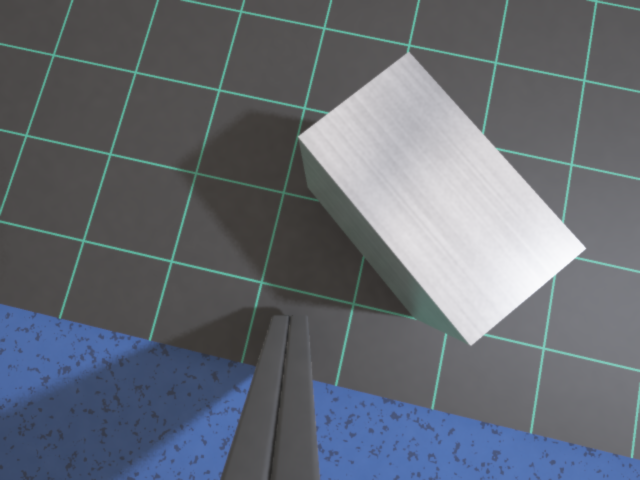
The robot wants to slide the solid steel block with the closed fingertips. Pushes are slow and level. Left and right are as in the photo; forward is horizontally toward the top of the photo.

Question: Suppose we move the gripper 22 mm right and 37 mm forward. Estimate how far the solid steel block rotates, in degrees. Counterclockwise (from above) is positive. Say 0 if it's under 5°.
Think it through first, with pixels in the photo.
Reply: The push goes from (291, 328) to (362, 204).
In the photo, it goes mostly up.
The center of mass is at (412, 210). Projected to the push's height, it's at (398, 220).
The push's line passes left of the center of mass.
Pushing up, left of the center of mass, turns it clockwise.
Answer: -28

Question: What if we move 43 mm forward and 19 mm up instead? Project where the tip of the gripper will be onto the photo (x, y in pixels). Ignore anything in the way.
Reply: (285, 164)

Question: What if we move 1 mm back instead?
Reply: (291, 330)
